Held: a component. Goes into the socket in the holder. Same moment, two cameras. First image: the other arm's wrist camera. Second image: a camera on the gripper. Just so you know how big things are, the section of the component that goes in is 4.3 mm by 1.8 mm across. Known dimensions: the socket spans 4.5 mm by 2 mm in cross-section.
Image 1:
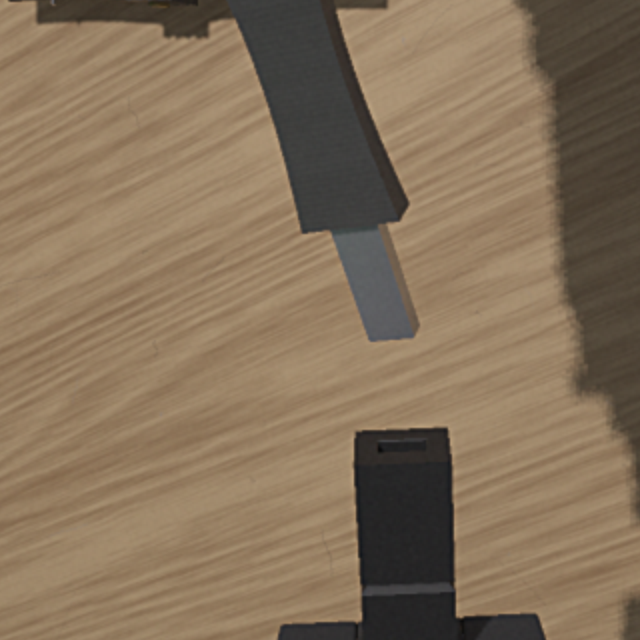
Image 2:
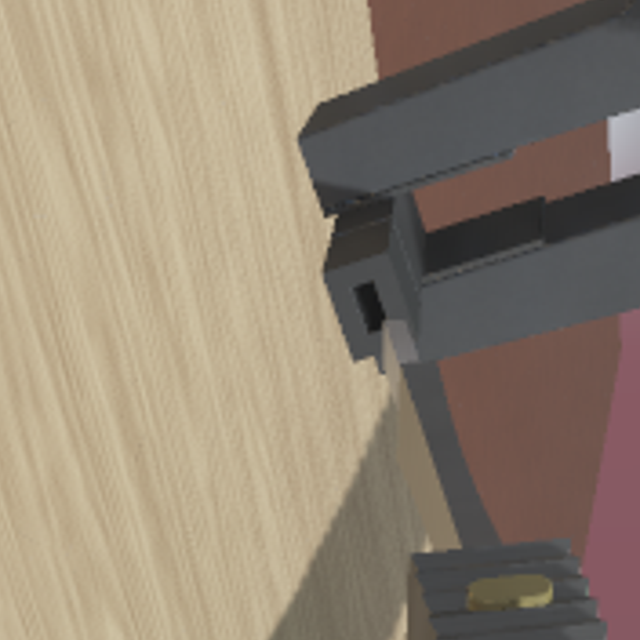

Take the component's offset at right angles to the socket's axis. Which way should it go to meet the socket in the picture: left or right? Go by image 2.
Left
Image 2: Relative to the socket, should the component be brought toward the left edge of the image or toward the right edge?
It should be brought toward the left edge.
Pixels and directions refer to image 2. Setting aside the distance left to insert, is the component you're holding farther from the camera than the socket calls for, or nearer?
Nearer
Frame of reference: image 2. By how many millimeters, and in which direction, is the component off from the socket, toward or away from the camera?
1 mm toward the camera
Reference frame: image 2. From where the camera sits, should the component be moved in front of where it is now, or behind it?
behind
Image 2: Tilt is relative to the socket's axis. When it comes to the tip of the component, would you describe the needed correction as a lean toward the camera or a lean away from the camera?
Away
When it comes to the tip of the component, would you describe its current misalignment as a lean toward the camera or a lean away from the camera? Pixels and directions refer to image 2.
Toward
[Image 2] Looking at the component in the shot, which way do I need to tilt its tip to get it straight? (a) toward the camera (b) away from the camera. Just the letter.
b
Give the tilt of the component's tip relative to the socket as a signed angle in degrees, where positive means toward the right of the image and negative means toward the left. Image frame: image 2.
-12°
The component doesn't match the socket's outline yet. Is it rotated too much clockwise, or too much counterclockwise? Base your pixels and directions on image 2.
It's rotated too much clockwise.
